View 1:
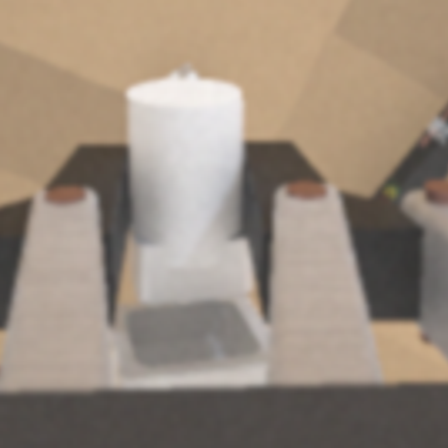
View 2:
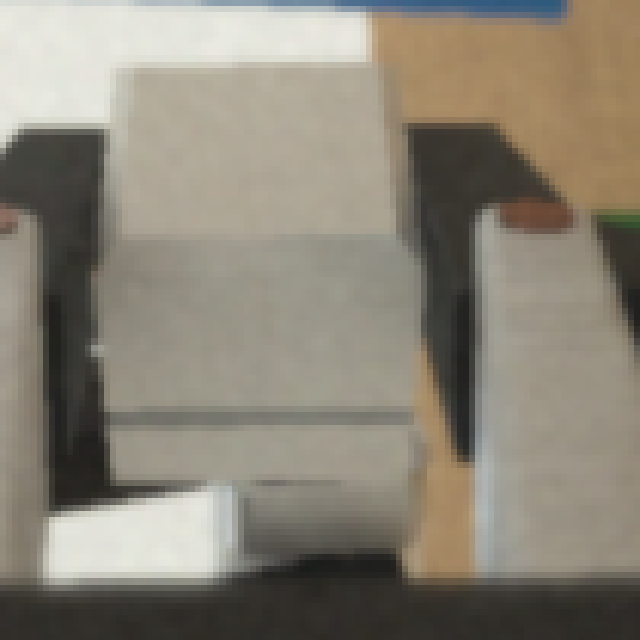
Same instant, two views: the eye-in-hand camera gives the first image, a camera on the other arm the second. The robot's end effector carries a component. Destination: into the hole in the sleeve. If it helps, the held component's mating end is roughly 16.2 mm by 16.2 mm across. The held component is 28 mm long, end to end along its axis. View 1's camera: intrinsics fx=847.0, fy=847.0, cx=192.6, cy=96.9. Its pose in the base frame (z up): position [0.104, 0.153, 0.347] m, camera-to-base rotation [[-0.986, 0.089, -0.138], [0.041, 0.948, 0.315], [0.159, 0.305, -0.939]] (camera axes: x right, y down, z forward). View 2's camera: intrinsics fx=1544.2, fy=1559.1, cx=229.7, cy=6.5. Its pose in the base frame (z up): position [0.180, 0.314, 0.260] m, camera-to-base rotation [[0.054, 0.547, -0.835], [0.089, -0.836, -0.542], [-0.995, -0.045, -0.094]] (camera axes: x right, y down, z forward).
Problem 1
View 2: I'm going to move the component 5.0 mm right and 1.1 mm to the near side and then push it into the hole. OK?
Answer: No. That move goes the wrong way. Turn the component 3° counterclockwise, as seen from its back end. Shift the component 5.0 mm left and 1.1 mm to the near side. Then push it straight in.
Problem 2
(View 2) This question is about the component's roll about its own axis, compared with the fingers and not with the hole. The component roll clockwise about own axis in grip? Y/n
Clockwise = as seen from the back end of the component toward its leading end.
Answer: no
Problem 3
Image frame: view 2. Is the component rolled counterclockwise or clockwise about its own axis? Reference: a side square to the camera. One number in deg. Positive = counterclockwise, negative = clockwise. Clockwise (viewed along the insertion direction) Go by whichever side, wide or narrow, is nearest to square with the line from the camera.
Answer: -7
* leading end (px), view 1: (187, 279)
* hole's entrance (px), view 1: (189, 330)
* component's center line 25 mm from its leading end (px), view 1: (184, 111)
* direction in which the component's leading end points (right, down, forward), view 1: [0.02, 0.98, 0.20]
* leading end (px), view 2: (319, 405)
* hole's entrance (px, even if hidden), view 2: (259, 369)
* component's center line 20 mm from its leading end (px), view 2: (316, 551)
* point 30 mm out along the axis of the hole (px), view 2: (261, 590)
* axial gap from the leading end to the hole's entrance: 5.6 mm
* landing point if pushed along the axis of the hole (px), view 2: (320, 360)
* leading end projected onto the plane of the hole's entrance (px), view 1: (188, 314)
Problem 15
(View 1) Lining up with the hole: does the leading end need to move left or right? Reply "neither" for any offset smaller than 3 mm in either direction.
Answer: neither
